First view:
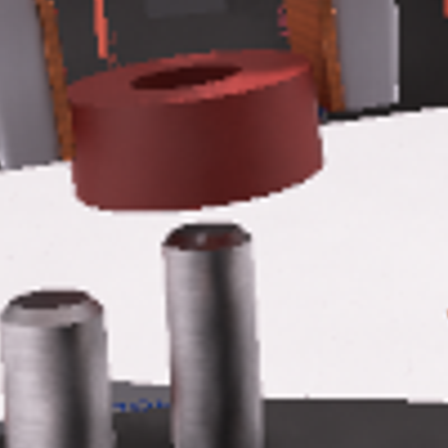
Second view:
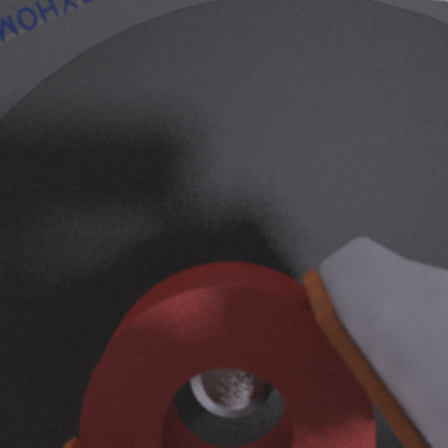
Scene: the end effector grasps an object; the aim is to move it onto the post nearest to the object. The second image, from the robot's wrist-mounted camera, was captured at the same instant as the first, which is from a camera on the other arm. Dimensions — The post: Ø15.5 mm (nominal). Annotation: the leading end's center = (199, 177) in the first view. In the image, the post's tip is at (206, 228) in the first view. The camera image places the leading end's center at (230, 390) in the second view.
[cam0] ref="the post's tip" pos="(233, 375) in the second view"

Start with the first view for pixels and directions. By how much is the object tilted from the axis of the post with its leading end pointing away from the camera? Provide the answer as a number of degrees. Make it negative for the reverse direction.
+4
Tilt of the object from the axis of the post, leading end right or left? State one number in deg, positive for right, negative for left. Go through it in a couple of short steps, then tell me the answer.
Leading end at (199, 177)
10 mm back along its center line: (191, 119)
If it were straight, that would be at (195, 118)
The difference has a component of 4.6 px left
At about 5.98 px/mm, that's 4.6 / 5.98 = 0.8 mm
Its rear end leans asin(0.8 / 10) = 5° that way, so its leading end points right
=> +5
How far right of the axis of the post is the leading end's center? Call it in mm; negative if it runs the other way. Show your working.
Leading end at (199, 177), post at (206, 228)
Gap along the axis ≈ 8.8 mm
Pushed straight on, it lands at (201, 228)
Its miss has a component of 4.7 px left
Scale that way ≈ 5.93 px/mm
Offset = 4.7 / 5.93 = 0.8 mm
=> -0.8
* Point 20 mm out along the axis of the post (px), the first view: (199, 111)
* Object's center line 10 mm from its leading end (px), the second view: (228, 413)
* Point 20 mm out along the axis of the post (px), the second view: (237, 409)
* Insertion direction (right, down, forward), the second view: [-0.04, 0.09, 0.99]
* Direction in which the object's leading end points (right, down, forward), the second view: [0.00, 0.00, 1.00]
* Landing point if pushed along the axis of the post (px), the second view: (228, 376)
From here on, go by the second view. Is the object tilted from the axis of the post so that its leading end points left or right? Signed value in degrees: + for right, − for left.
+3
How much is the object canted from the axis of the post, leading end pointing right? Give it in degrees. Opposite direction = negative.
+3
